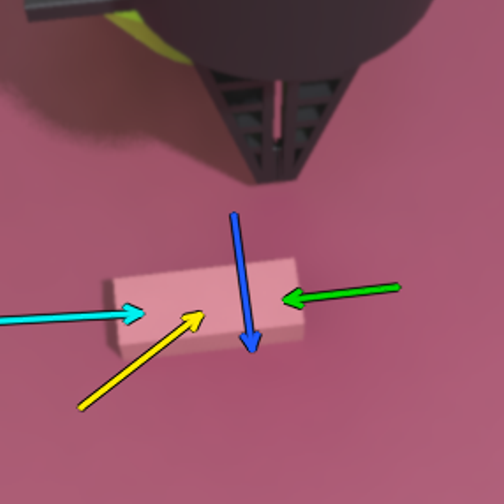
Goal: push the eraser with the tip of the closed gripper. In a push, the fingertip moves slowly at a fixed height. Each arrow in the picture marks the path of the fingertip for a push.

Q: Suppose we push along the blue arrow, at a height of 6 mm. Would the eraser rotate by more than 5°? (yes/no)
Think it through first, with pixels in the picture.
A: The push goes from (233, 214) to (252, 349).
In the picture, it goes mostly down.
The center of mass is at (208, 309).
The push's line passes right of the center of mass.
Pushing down, right of the center of mass, turns it clockwise.
Answer: yes
